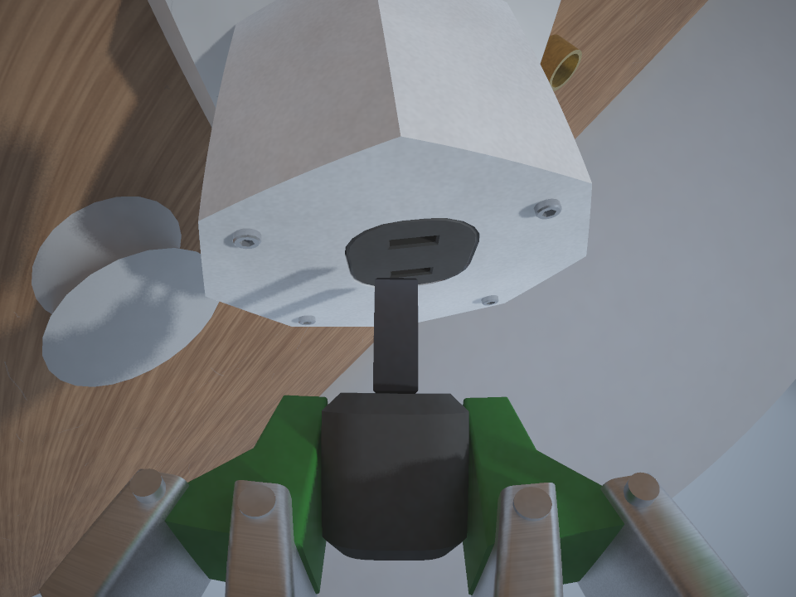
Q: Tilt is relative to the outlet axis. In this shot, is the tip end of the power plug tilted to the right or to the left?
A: It's tilted to the right.
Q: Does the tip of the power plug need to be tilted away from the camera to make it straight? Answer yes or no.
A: yes
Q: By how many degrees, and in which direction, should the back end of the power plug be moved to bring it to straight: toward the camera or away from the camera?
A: 5°, toward the camera
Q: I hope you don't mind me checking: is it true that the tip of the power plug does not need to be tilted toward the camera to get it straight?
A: Yes
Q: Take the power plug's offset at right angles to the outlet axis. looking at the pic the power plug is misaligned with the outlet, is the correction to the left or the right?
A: to the right
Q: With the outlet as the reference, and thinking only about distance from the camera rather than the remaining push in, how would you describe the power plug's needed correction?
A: Further from the camera
